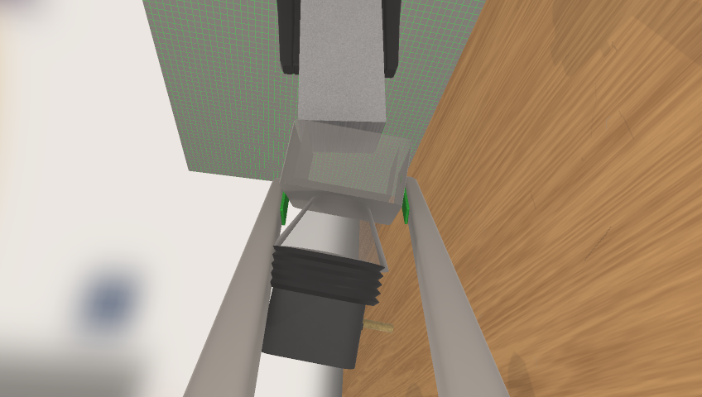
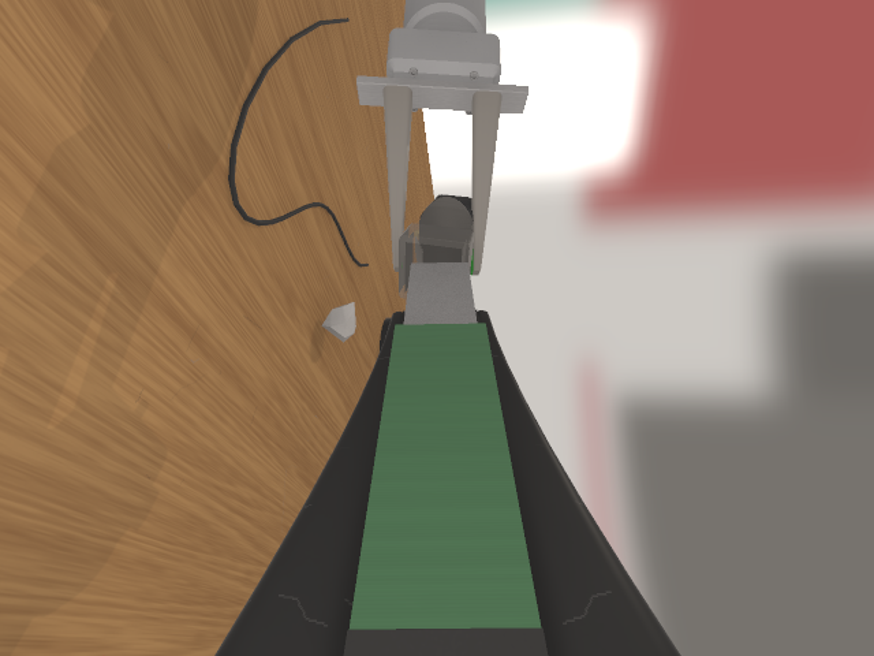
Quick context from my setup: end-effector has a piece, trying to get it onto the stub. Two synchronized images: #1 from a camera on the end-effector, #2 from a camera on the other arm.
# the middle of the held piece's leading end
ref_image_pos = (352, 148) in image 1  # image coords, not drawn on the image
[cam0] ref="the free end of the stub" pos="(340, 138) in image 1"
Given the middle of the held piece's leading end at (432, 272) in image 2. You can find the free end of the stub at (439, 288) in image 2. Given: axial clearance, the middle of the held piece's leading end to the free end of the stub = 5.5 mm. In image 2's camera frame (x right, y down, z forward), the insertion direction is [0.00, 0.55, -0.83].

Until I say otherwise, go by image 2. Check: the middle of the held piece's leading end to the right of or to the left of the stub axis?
left
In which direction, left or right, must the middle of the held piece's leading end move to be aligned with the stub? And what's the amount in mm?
right, 3.5 mm
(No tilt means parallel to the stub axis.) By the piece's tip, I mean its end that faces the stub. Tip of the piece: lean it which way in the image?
Right
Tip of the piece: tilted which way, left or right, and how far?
11° to the left
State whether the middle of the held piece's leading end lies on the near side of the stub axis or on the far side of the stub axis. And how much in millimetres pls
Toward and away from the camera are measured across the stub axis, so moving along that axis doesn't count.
near side, 5.2 mm
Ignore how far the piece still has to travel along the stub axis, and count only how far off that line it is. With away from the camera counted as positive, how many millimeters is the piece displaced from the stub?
-5.2 mm
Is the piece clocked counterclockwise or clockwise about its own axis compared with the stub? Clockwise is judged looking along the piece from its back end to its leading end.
counterclockwise
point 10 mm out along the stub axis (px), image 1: (340, 168)
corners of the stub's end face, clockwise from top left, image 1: (297, 119), (386, 122), (374, 153), (301, 152)
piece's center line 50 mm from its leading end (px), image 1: (318, 322)
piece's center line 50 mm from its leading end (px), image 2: (450, 236)
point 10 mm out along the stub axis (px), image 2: (439, 278)
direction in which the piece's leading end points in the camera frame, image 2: [-0.19, 0.51, -0.84]
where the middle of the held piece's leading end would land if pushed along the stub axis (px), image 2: (432, 277)
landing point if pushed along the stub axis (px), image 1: (352, 131)
